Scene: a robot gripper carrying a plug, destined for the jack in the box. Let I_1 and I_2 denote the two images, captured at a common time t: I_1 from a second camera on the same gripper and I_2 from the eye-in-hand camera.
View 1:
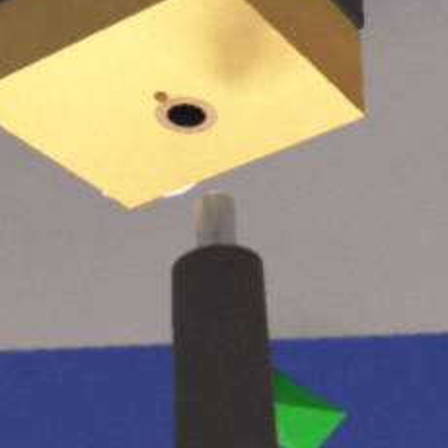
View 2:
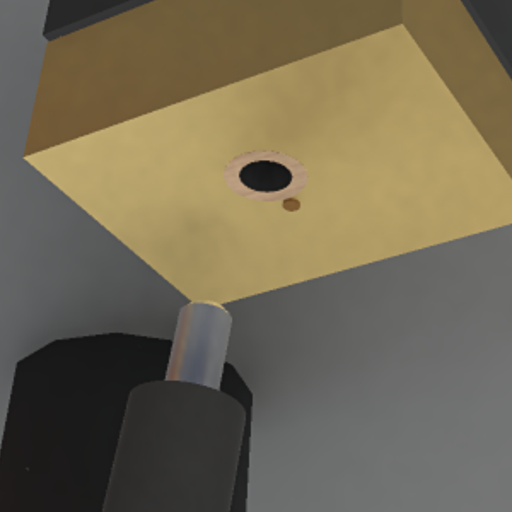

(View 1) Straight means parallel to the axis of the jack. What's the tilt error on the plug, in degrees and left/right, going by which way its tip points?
5° left
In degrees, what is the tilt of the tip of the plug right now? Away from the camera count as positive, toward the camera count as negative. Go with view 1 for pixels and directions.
+4°
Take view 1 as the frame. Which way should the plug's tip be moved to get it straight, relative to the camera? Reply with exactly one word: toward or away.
toward
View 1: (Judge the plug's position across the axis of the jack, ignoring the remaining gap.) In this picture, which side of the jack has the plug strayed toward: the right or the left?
It has strayed toward the right.
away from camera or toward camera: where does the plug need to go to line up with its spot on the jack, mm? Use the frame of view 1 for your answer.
away from camera, 3 mm
